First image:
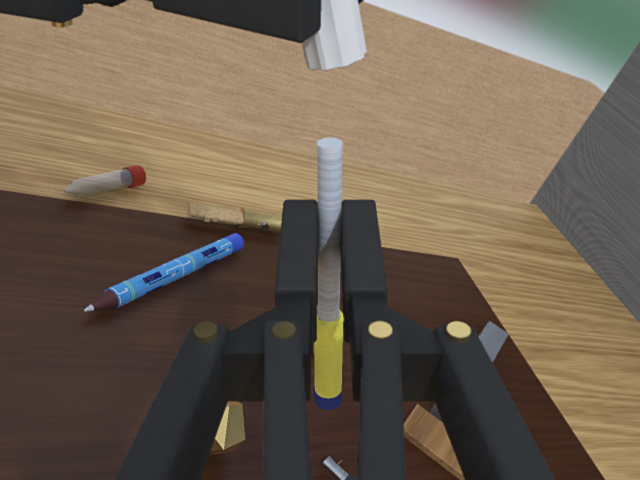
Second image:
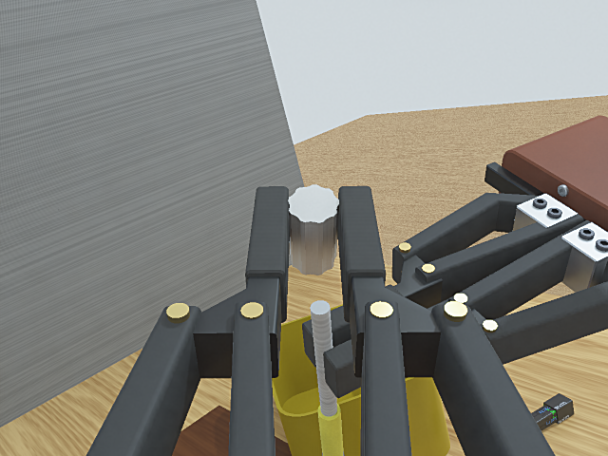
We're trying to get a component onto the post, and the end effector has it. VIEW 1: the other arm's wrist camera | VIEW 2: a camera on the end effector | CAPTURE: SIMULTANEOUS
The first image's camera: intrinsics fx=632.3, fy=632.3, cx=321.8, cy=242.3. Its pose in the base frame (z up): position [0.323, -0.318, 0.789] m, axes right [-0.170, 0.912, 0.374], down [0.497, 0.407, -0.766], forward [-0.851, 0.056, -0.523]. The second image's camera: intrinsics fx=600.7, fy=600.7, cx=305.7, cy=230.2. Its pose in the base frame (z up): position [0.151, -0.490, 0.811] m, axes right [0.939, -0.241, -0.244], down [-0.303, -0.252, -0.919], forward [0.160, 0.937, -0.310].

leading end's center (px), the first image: [336, 60]
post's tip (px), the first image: [329, 143]
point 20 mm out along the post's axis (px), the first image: [330, 62]
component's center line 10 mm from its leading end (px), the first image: [327, 15]
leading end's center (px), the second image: [313, 257]
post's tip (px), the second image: [320, 307]
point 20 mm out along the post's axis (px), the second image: [315, 260]
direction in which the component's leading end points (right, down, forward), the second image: [0.00, 0.64, 0.77]
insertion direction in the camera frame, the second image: [0.08, 0.78, 0.62]
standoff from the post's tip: 20.4 mm
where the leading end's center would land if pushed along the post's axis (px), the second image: [317, 305]
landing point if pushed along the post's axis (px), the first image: [335, 142]

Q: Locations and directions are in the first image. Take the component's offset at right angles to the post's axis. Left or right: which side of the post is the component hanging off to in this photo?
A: right

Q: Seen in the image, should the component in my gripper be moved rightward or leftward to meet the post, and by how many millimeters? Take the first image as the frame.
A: Leftward, 1.3 mm

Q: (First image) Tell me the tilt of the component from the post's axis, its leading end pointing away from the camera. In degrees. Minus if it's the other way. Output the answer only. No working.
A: -1.7

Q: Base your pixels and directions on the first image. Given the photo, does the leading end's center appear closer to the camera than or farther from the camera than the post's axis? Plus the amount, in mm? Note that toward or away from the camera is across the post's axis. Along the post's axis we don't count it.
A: farther, 0.2 mm

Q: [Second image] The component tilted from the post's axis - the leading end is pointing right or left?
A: left

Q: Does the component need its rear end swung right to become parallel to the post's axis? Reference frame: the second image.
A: no
